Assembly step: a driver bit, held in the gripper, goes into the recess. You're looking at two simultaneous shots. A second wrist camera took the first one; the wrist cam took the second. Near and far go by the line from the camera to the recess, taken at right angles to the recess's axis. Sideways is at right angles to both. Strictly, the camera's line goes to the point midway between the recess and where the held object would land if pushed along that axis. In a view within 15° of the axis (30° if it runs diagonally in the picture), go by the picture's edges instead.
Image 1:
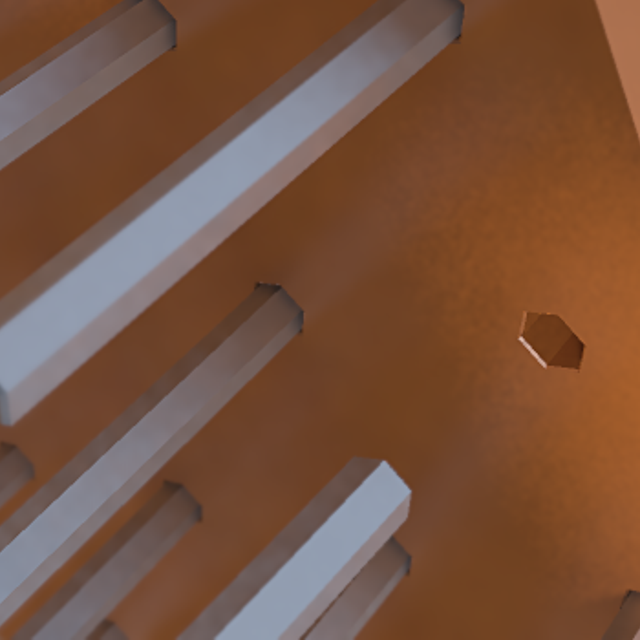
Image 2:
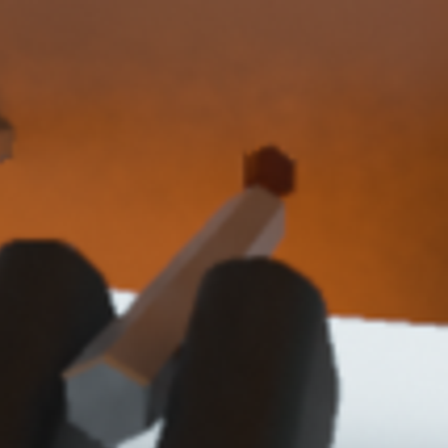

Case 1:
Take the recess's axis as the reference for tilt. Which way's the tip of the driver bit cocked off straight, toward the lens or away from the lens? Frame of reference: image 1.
Away
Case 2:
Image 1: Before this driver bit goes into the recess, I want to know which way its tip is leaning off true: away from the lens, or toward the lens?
Away from the lens
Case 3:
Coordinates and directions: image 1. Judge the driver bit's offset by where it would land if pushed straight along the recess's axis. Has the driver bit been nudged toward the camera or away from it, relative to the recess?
Toward it
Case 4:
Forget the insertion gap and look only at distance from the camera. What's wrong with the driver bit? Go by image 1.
Too close to the camera.
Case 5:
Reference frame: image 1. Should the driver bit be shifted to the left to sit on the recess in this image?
No
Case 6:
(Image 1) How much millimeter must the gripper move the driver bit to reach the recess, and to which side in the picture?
2.0 mm to the right
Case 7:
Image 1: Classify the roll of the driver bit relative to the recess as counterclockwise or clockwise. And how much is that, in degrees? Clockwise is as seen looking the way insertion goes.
Counterclockwise, 2.7 degrees
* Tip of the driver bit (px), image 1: (383, 483)
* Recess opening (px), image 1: (551, 342)
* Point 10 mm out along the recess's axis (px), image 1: (455, 458)
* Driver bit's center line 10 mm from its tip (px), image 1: (253, 623)
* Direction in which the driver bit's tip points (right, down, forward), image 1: [0.54, -0.44, 0.71]
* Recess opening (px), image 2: (268, 173)
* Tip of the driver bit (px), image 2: (257, 215)
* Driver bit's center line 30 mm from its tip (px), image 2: (140, 361)
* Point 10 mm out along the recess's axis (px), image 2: (234, 197)
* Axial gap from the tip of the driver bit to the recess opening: 15.0 mm
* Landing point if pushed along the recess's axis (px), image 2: (305, 177)
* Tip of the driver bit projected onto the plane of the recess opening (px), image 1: (538, 303)
